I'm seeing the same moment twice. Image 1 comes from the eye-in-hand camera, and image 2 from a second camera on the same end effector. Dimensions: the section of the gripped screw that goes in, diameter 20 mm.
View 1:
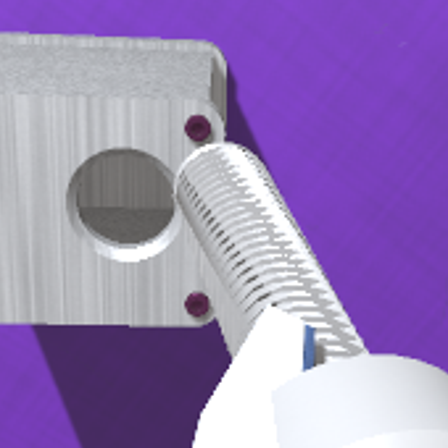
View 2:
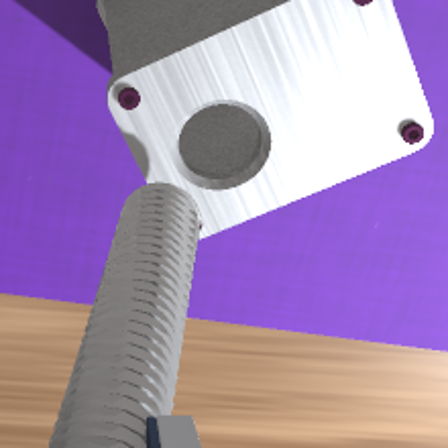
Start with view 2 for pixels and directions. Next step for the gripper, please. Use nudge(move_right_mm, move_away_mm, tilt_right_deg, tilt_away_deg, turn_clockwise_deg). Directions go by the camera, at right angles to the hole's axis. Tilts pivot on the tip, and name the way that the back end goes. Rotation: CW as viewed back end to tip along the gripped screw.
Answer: nudge(18.4, -10.4, 11, 4, 0)
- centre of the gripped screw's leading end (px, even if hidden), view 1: (220, 186)
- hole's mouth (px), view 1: (125, 205)
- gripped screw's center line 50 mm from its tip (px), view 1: (268, 290)
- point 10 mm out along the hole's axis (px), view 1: (121, 218)
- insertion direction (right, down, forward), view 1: [-0.09, -0.39, 0.92]
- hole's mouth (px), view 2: (221, 145)
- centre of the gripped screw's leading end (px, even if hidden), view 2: (161, 216)
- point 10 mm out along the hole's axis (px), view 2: (227, 164)
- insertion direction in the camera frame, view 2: [0.00, -0.46, 0.89]
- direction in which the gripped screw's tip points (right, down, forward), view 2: [0.20, -0.44, 0.87]
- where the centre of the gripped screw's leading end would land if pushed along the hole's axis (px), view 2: (158, 199)
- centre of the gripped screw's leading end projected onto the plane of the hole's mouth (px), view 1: (220, 175)
